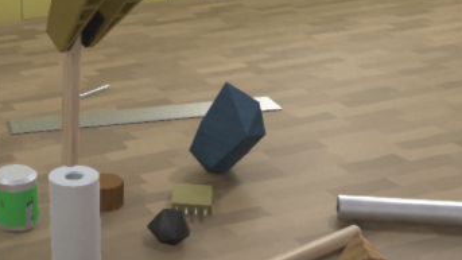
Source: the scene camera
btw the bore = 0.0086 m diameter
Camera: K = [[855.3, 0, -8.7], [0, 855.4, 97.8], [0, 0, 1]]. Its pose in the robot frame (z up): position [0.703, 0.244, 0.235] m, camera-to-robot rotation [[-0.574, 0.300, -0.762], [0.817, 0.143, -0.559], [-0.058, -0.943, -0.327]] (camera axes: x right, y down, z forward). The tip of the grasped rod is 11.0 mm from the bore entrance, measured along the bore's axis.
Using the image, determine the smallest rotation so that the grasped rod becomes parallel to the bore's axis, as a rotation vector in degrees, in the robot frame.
[1, 3, 0]

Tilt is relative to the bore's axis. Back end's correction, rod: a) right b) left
b

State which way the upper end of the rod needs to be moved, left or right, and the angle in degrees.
Left, 2.7 degrees

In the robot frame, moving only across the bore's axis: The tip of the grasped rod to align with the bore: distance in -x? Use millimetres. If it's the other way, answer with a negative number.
+12

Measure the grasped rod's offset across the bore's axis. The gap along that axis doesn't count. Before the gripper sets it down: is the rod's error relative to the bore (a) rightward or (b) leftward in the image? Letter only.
b

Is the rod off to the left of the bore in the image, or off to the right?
It's off to the left.

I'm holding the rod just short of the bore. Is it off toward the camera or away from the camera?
It's off toward the camera.

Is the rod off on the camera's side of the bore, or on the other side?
the camera's side
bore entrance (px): (73, 175)
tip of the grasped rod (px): (69, 165)
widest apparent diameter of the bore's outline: 18 px
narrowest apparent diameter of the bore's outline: 8 px
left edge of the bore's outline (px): (64, 175)
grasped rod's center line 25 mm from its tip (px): (70, 112)
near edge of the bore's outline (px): (73, 179)
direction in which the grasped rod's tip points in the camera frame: [0.01, 0.95, 0.30]
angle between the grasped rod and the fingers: 36.1 degrees
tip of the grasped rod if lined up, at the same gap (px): (73, 154)
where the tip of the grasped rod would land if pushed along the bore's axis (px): (70, 186)
